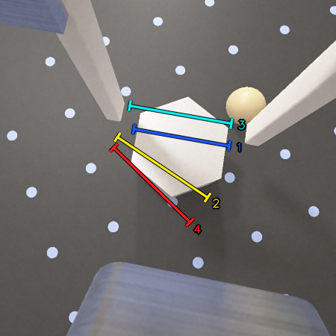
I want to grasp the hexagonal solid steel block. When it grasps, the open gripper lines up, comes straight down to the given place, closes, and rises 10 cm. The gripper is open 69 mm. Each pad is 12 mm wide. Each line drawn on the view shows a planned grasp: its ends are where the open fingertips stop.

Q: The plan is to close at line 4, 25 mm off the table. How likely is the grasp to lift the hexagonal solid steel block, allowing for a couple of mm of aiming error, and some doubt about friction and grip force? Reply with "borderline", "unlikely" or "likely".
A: unlikely
